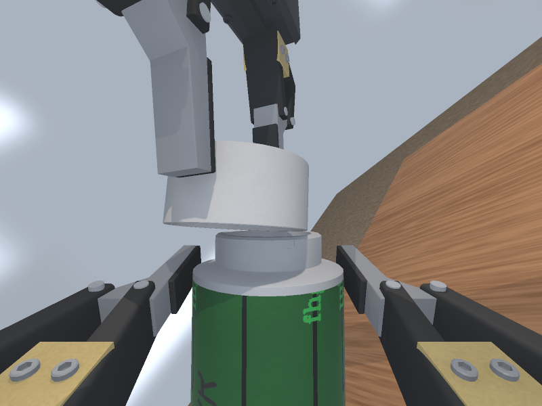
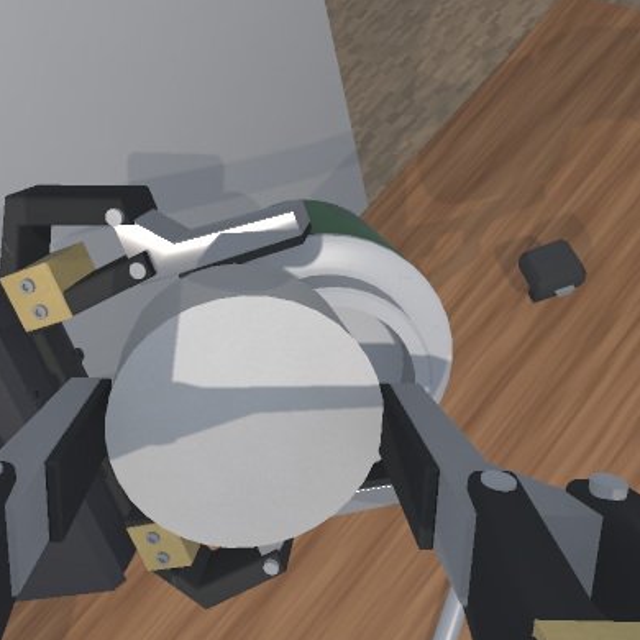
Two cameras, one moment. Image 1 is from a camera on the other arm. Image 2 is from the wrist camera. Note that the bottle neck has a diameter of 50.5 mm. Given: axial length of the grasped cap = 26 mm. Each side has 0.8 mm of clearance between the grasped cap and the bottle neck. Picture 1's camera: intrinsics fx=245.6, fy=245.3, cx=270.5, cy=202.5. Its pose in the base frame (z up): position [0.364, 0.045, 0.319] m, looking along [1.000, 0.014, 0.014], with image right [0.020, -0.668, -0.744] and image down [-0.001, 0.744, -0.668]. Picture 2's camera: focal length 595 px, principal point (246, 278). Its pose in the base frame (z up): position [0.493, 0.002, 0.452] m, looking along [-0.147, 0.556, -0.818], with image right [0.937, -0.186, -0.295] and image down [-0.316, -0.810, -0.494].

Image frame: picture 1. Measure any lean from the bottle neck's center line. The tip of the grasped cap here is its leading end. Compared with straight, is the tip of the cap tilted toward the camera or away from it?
The tip is tilted 5° toward the camera.

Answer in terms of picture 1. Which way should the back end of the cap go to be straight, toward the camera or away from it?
Toward the camera, by 5°.

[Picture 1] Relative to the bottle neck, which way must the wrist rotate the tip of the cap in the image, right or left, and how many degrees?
Right, 3 degrees

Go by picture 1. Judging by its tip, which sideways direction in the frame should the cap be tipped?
Right

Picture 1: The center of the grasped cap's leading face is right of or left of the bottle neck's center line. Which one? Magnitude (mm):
Left, 13.6 mm

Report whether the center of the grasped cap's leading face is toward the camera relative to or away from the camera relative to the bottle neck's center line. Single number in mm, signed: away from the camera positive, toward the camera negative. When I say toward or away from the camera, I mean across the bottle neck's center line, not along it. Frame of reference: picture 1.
-19.3

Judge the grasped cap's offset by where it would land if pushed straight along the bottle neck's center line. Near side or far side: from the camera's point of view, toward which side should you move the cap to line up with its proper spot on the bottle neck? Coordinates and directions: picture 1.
Far side
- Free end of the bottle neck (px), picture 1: (268, 232)
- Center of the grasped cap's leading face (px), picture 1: (237, 227)
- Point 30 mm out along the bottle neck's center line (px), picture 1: (268, 171)
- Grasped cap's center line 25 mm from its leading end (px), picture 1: (241, 168)
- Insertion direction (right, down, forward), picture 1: [0.00, 1.00, -0.05]
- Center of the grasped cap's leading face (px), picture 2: (237, 375)
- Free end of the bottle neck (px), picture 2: (331, 385)
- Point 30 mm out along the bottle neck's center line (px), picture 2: (350, 450)
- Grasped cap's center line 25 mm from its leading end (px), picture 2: (247, 428)
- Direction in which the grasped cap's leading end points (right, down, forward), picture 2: [-0.09, -0.26, 0.96]
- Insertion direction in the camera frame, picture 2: [0.01, -0.26, 0.97]
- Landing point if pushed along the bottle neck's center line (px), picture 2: (237, 370)
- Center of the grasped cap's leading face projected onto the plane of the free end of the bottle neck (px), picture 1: (237, 236)
